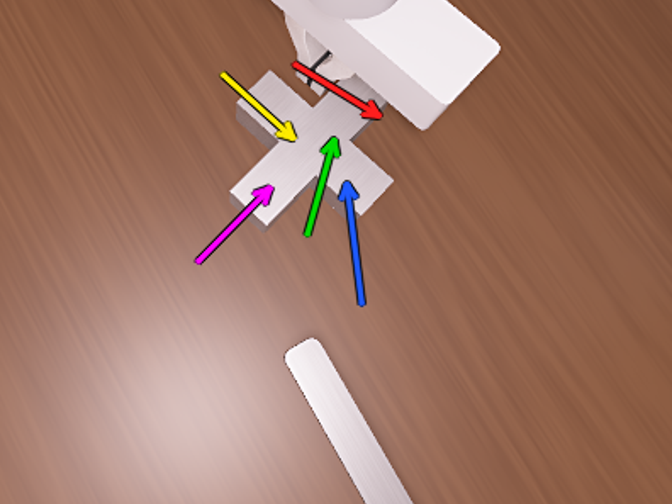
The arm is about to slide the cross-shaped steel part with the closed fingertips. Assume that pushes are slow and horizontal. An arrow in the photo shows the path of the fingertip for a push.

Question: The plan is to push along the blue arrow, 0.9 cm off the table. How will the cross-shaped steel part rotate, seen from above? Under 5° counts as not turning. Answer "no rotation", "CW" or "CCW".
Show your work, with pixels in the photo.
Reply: The push goes from (361, 303) to (346, 184).
In the photo, it goes mostly up.
The center of mass is at (311, 148).
The push's line passes right of the center of mass.
Pushing up, right of the center of mass, turns it counterclockwise.
Answer: CCW
